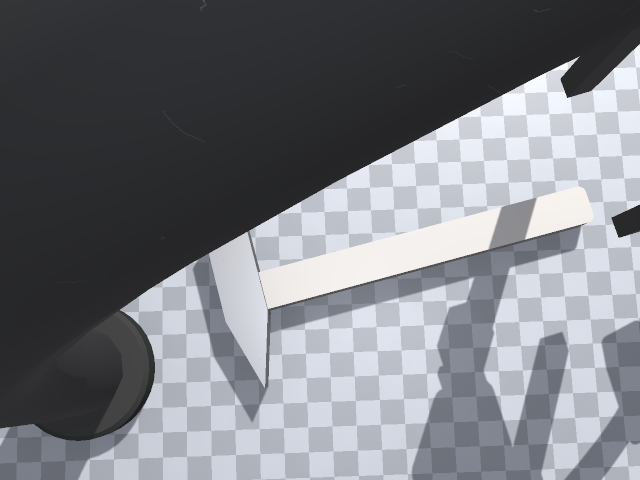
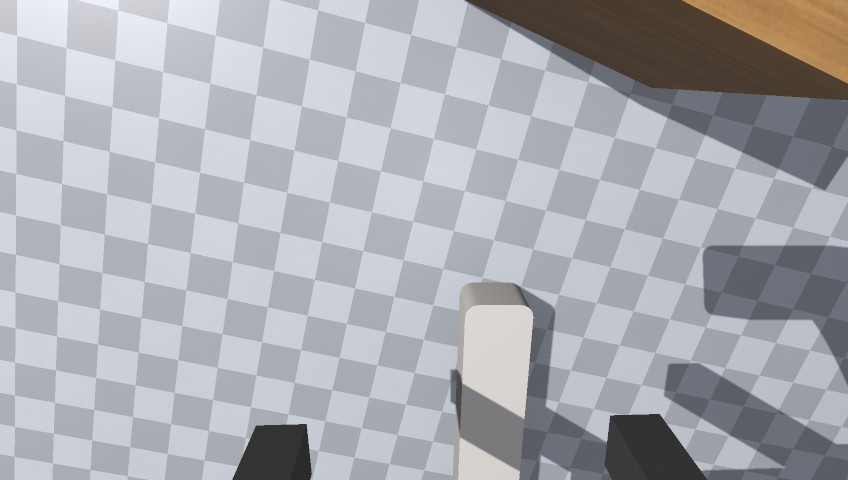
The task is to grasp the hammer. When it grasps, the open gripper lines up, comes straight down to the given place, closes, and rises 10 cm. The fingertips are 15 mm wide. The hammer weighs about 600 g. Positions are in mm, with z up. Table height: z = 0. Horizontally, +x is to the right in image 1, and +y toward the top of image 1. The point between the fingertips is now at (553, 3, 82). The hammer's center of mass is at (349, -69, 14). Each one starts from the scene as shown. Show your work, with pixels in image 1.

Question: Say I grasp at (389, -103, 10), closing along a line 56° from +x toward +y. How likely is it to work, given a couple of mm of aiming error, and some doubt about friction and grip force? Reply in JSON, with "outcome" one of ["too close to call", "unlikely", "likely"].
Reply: Open fingertips: (291, 384) and (354, 289)
Their height above the table: 10 mm
Way in: a finger hits the hammer at (348, 281).
Answer: {"outcome": "unlikely"}

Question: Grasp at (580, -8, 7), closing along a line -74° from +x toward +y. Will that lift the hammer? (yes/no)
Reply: Open fingertips: (580, 148) and (617, 251)
Their height above the table: 7 mm
Way in: clear.
Between the pads: nothing. They close 5 mm to the side of it.
Answer: no
